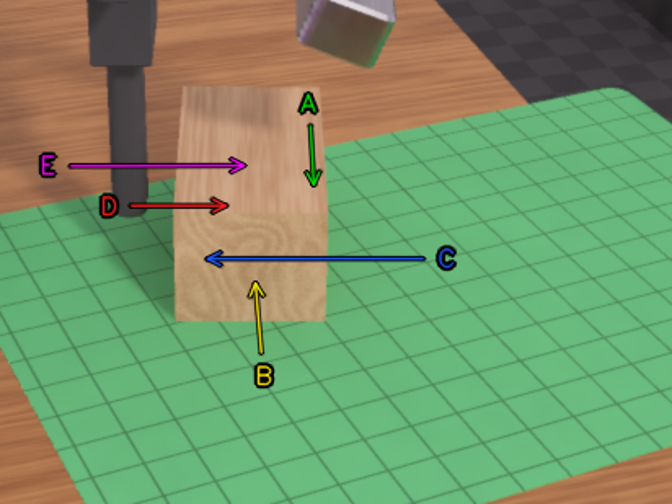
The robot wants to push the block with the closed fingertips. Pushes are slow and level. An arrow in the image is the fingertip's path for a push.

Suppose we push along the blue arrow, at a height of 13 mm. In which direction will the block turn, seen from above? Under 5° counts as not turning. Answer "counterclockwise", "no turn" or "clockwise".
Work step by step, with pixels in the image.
The push goes from (423, 258) to (207, 258).
In the image, it goes mostly left.
The center of mass is at (251, 198). Projected to the push's height, it's at (251, 223).
The push's line passes below the center of mass.
Pushing left, below the center of mass, turns it clockwise.
Answer: clockwise
